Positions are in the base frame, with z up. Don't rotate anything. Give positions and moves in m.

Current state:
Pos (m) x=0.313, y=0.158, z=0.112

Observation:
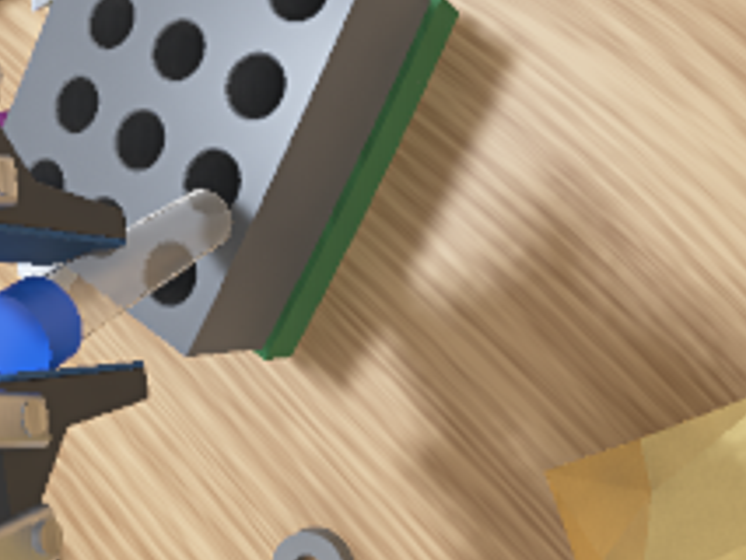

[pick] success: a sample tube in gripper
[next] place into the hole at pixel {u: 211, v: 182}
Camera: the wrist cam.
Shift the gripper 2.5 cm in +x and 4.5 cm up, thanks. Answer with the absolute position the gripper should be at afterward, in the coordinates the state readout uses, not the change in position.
x=0.338, y=0.158, z=0.157
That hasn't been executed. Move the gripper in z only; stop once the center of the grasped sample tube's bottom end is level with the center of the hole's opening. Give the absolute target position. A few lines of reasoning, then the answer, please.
Now at x=0.313, y=0.158, z=0.112
Move by x=0.000, y=0.000, z=-0.004
x: 0.313 + 0.000 = 0.313
y: 0.158 + 0.000 = 0.158
z: 0.112 - 0.004 = 0.108
=> x=0.313, y=0.158, z=0.108
